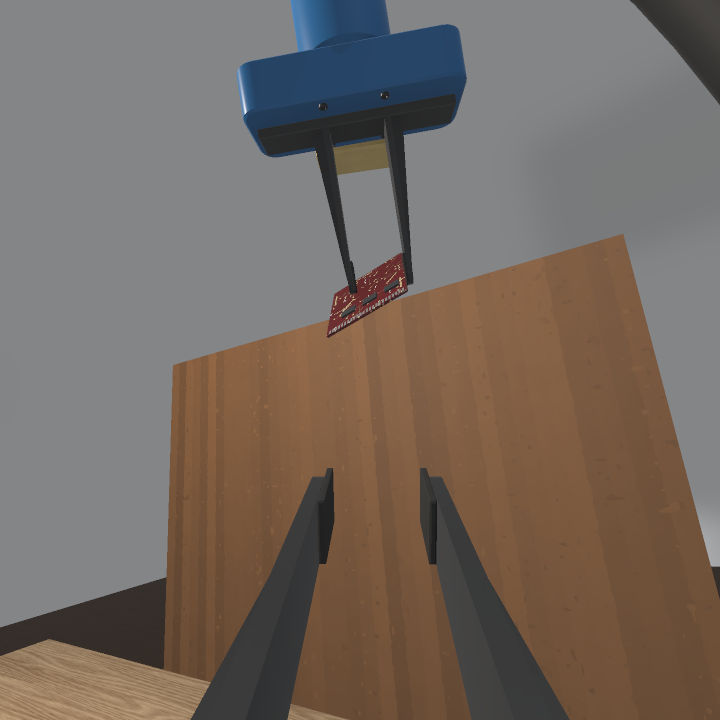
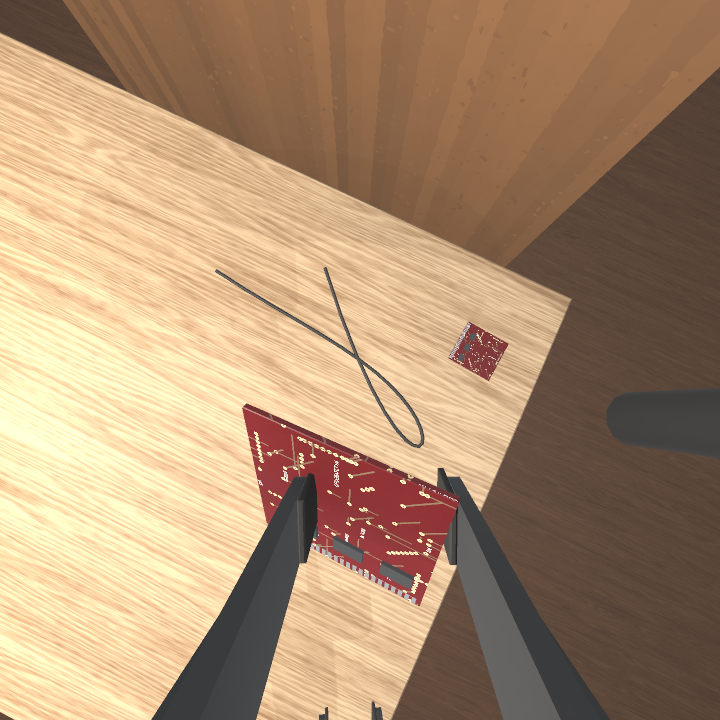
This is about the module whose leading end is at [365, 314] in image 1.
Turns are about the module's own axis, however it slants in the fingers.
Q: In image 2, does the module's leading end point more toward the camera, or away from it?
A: Away
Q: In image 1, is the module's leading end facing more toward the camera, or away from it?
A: Toward
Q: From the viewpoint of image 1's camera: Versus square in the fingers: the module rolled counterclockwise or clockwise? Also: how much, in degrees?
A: 25 degrees counterclockwise
